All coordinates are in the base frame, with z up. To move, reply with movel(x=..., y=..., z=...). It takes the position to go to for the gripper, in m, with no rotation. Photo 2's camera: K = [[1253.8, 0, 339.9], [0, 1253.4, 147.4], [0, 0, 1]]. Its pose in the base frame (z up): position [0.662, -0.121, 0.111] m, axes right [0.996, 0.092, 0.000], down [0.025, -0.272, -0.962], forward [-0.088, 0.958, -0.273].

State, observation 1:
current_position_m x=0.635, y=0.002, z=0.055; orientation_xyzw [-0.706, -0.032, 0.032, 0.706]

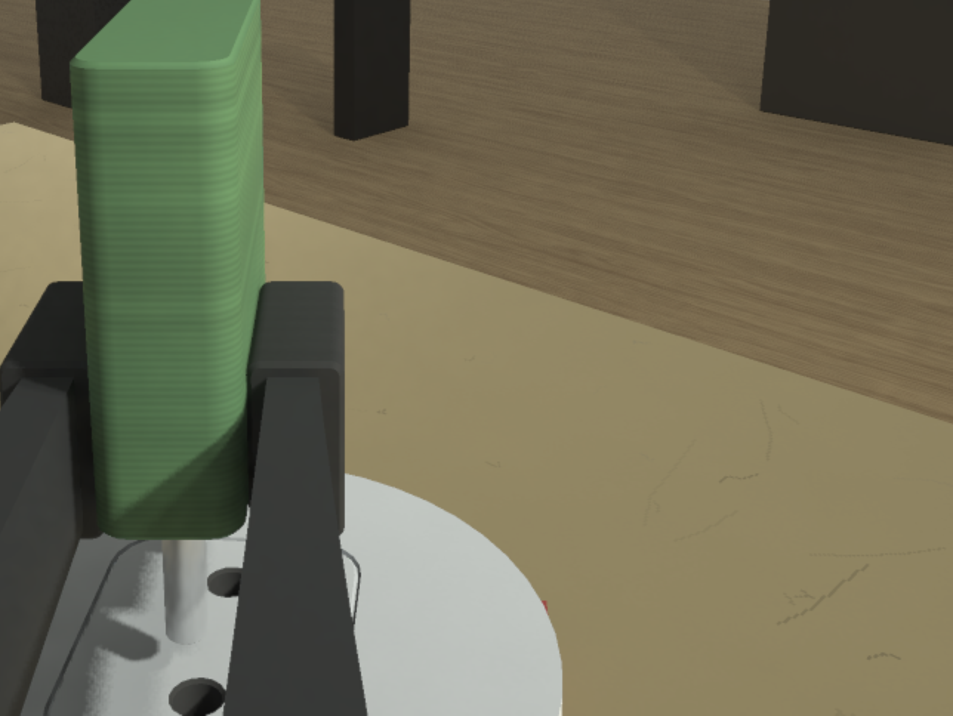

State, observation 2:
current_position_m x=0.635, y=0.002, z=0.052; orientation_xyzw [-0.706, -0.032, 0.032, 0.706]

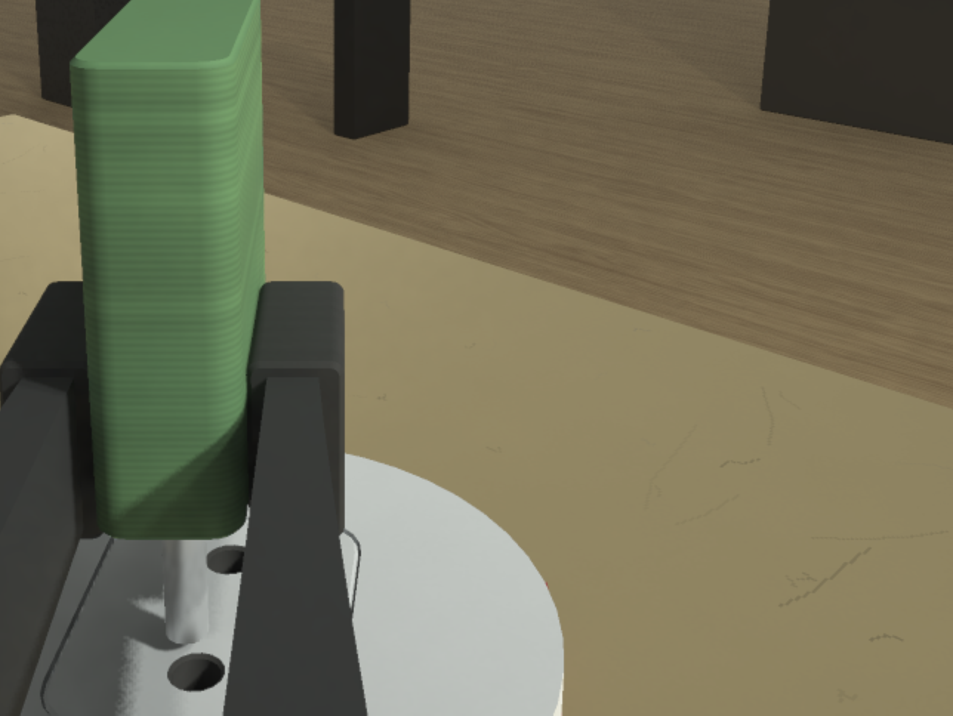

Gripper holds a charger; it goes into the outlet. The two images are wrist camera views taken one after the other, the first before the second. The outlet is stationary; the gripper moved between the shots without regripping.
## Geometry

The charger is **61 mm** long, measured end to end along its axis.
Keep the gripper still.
movel(x=0.635, y=0.002, z=0.052)

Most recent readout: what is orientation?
[-0.706, -0.032, 0.032, 0.706]
